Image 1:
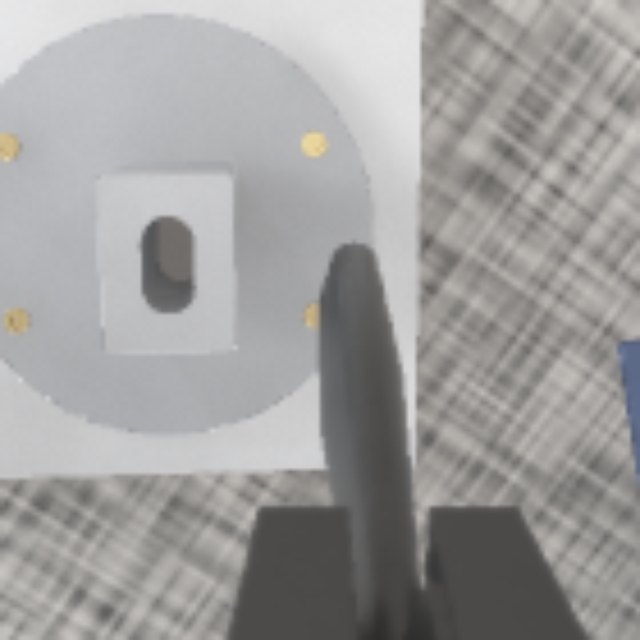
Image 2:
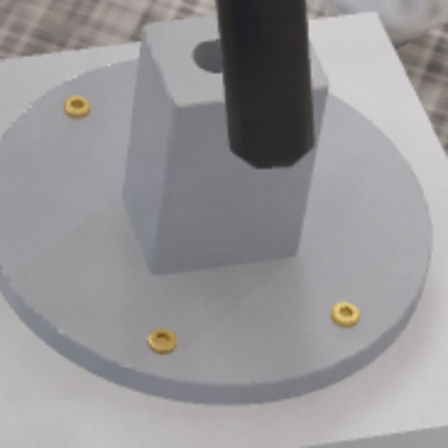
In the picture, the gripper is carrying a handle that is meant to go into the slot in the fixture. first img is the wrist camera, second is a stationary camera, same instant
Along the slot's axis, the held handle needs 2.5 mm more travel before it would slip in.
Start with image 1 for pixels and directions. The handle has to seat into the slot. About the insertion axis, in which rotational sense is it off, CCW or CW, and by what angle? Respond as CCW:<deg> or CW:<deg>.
CW:16
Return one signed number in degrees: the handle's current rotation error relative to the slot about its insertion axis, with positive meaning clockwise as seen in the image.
16
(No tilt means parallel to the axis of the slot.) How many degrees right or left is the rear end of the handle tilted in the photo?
4° left.
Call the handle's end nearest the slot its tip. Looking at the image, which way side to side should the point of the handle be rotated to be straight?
Left
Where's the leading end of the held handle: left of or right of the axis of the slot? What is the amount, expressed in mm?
Right, 28.3 mm
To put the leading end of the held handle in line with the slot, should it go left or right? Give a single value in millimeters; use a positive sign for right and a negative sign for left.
-28.3
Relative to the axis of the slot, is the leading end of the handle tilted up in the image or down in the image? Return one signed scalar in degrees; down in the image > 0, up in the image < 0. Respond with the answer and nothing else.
-9
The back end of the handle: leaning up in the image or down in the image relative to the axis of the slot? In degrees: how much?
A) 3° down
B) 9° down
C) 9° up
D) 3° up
B
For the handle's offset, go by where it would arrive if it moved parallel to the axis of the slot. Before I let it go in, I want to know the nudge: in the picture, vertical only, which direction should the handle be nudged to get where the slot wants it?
Up
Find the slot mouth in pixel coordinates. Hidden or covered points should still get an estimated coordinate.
(168, 265)
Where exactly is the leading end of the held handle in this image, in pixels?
(346, 279)
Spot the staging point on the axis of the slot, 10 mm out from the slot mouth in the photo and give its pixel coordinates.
(163, 274)
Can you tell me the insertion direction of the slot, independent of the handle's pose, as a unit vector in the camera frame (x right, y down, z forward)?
[-0.07, -0.18, 0.98]
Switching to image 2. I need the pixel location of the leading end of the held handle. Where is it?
(273, 158)
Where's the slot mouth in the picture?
(235, 54)
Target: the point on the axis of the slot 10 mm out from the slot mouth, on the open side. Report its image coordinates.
(241, 13)
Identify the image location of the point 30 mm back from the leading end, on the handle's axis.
(263, 28)
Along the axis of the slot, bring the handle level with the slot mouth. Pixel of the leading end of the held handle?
(271, 169)
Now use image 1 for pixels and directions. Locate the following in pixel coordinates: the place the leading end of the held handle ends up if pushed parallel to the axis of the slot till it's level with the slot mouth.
(344, 276)
